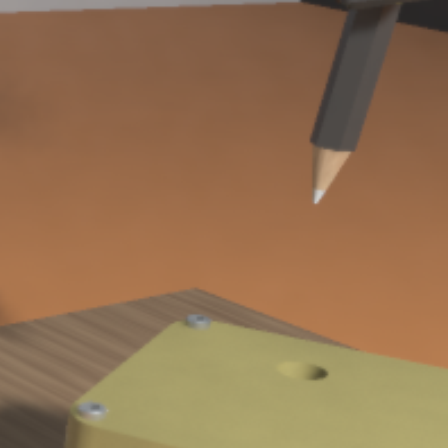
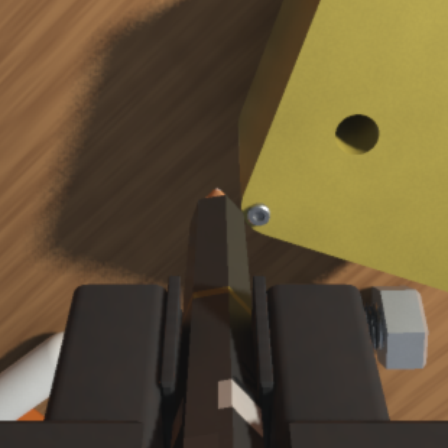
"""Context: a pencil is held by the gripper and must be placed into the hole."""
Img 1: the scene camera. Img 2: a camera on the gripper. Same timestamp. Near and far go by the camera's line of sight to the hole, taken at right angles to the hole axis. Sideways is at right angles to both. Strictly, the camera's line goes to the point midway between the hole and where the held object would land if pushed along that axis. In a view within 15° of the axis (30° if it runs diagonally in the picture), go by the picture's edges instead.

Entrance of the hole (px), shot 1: (302, 370)
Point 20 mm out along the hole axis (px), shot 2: (373, 170)
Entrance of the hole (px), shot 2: (357, 134)
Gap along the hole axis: 29.7 mm
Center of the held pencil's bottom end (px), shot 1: (314, 202)
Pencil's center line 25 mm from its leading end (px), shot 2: (216, 247)

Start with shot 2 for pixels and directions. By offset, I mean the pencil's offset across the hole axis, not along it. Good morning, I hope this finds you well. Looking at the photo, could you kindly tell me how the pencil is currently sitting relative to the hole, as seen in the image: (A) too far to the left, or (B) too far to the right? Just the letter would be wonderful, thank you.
A

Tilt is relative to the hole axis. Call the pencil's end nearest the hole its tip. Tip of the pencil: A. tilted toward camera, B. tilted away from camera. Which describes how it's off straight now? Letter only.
B

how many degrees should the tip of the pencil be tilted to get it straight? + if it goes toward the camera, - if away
+4.8°
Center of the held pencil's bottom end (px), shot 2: (216, 190)

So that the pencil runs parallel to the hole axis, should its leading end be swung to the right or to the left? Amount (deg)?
1.9° right
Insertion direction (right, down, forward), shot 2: [0.01, -0.28, 0.96]
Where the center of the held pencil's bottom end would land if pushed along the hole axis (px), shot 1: (290, 320)
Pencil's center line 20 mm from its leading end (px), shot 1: (340, 118)
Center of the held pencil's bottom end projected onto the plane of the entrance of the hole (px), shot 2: (218, 134)
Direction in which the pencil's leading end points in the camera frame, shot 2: [0.00, -0.19, 0.98]
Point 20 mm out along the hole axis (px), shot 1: (320, 285)
